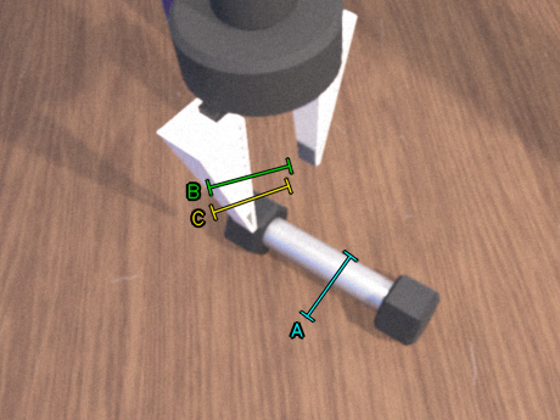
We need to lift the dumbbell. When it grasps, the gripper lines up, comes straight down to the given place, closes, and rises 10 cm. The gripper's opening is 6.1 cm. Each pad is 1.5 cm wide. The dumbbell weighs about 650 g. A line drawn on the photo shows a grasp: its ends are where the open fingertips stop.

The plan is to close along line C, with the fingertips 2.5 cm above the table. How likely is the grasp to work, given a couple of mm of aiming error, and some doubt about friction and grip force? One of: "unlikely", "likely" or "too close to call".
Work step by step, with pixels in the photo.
Open fingertips: (213, 212) and (288, 186)
Way in: clear.
The fingers overlap it by 1.6 cm from their tips.
They meet a corner or a slope.
That's too steep for friction to hold.
Answer: unlikely
